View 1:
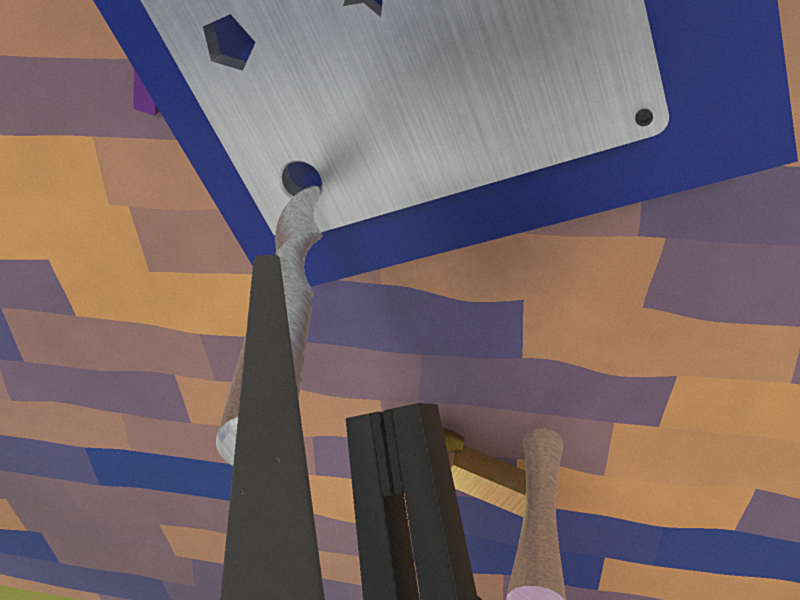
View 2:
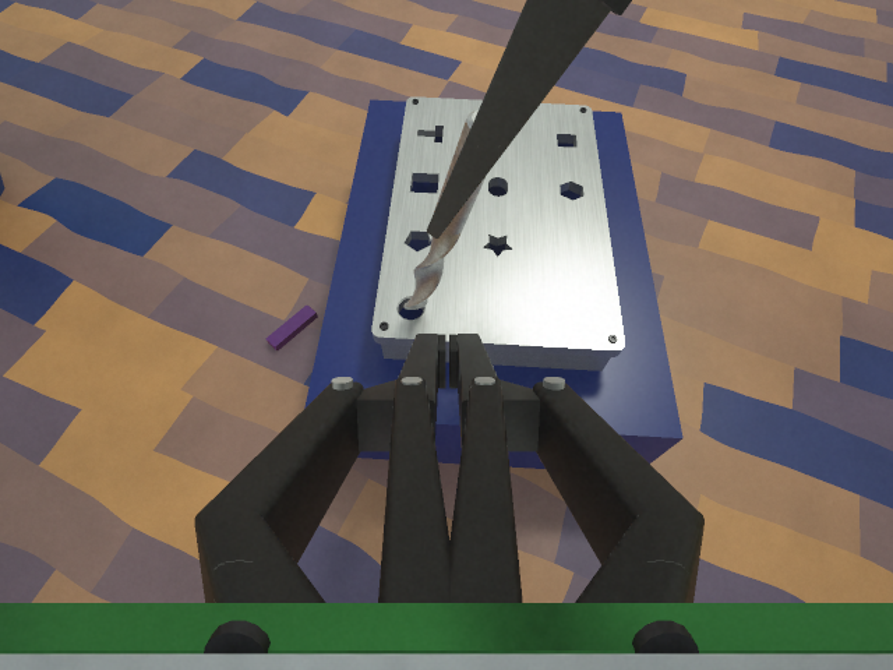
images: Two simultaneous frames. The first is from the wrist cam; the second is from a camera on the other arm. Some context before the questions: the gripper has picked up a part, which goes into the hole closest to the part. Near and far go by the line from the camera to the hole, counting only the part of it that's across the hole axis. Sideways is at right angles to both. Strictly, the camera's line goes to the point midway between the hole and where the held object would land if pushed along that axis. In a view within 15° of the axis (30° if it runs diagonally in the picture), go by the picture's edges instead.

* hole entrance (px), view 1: (301, 182)
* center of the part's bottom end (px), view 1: (305, 202)
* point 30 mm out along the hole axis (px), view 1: (264, 235)
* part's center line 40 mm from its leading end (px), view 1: (290, 272)
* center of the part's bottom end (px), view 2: (415, 304)
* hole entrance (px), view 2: (410, 308)
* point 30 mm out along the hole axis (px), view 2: (407, 267)
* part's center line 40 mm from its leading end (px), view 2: (437, 248)
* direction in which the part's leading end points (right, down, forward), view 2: [-0.26, 0.47, 0.84]
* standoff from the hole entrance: 8.1 mm
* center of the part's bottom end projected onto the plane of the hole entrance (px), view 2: (416, 314)
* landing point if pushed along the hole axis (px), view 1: (314, 189)
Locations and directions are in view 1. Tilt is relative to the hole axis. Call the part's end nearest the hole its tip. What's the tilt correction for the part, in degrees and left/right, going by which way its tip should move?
8° right
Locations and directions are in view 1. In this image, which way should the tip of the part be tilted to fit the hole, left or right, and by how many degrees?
Right, 8 degrees
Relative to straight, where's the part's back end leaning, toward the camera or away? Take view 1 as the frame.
It's leaning toward the camera.
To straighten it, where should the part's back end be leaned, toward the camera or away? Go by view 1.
It should be leaned away from the camera.
